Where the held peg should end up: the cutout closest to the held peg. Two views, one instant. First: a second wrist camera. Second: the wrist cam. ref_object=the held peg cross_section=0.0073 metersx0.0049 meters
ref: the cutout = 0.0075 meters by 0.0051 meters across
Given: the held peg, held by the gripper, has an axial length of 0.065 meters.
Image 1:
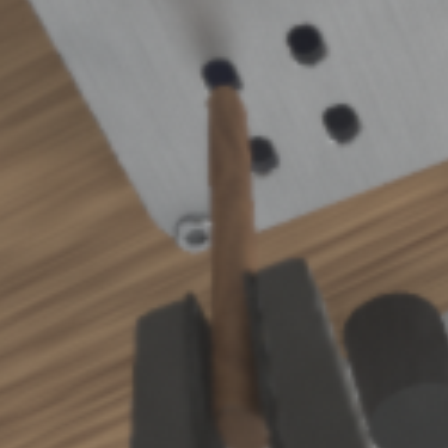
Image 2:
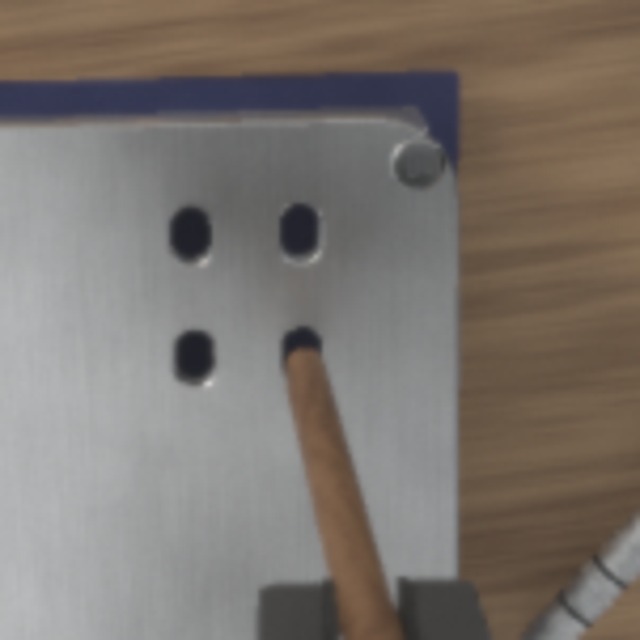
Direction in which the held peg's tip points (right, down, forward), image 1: [0.04, -0.41, 0.91]
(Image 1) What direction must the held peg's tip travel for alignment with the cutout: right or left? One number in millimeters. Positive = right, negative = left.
0.0
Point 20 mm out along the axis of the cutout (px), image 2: [310, 414]
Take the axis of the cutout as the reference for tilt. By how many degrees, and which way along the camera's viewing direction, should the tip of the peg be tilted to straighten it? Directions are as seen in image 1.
6° toward the camera
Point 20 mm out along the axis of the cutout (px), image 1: [240, 163]
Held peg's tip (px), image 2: [304, 374]
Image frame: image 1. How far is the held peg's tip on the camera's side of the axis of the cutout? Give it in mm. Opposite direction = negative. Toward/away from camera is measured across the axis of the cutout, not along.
0.0
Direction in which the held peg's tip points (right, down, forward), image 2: [-0.08, -0.35, 0.93]
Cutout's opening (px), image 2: [302, 355]
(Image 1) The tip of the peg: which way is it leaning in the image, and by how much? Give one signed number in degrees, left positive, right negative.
-5°
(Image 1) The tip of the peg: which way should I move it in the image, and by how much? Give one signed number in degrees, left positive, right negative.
5°
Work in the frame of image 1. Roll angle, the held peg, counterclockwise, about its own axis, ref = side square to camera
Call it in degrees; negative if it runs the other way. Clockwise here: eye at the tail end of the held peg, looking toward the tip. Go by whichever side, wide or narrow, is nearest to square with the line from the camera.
19
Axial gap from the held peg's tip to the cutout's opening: 6.7 mm
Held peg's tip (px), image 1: [226, 106]
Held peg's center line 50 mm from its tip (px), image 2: [366, 615]
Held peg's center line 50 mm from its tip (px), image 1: [238, 335]
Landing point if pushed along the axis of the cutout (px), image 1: [220, 80]
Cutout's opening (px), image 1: [220, 80]
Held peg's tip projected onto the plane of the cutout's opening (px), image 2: [302, 356]
